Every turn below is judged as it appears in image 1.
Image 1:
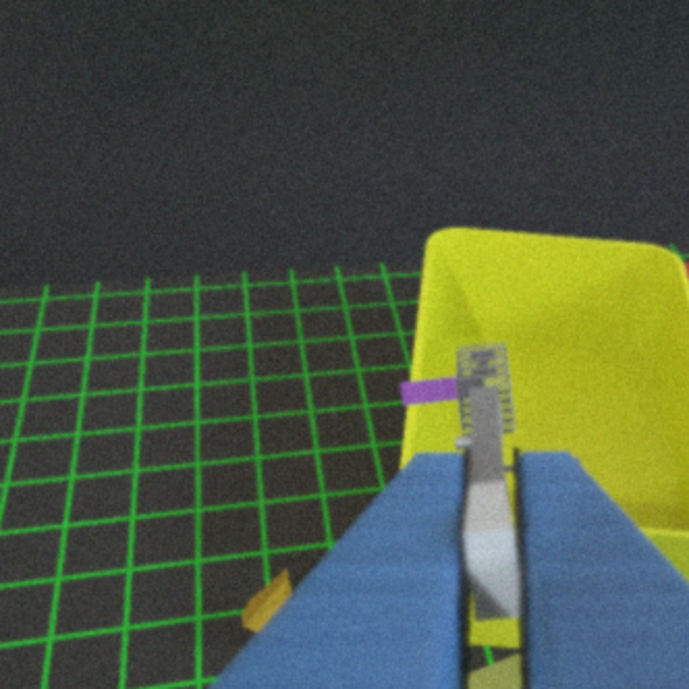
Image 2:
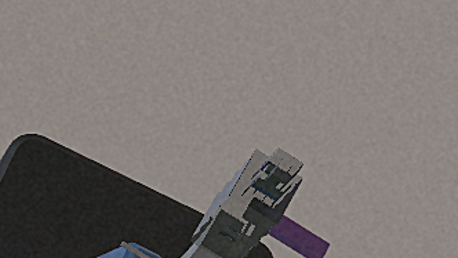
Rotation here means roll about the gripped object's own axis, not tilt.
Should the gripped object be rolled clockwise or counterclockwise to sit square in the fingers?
Clockwise
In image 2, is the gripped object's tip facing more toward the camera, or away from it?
Toward
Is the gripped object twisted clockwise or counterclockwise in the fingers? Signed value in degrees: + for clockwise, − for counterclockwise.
-5
